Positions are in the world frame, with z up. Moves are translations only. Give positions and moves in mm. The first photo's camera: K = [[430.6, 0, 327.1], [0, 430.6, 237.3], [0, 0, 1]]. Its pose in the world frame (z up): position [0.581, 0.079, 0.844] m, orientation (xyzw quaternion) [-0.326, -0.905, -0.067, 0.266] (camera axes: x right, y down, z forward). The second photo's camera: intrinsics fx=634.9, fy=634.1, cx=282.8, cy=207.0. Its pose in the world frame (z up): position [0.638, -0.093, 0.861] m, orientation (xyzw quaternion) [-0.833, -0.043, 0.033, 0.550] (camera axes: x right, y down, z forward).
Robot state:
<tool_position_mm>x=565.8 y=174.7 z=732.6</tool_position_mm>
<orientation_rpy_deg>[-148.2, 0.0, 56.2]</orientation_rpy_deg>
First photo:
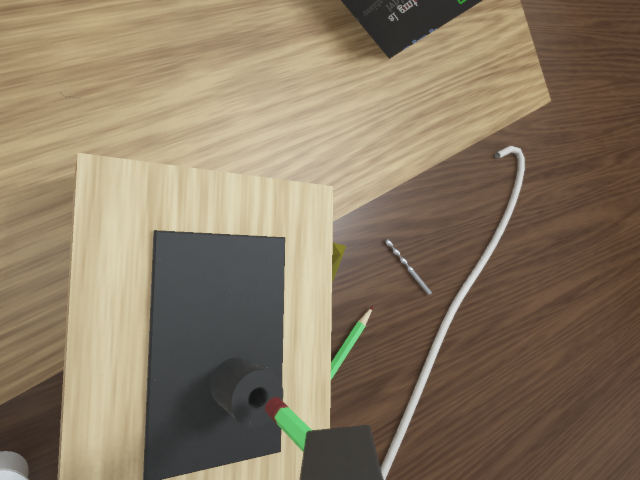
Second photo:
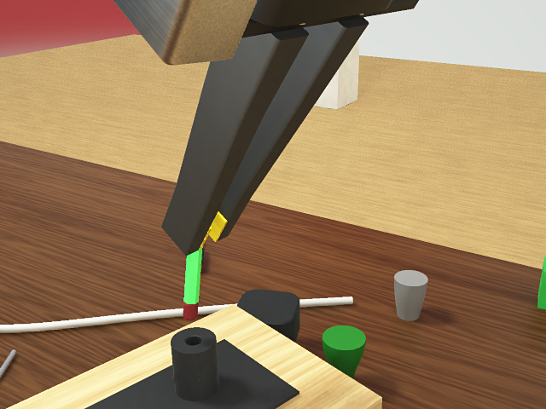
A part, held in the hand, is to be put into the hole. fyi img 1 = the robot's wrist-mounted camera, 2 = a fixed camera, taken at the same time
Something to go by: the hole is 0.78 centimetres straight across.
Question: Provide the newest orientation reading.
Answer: [-148.2, 0.0, 56.2]
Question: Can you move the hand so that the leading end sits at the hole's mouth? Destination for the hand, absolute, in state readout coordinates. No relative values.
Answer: x=566.7 y=175.0 z=719.8
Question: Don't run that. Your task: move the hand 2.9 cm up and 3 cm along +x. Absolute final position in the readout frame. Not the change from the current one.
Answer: x=595.8 y=174.7 z=761.6
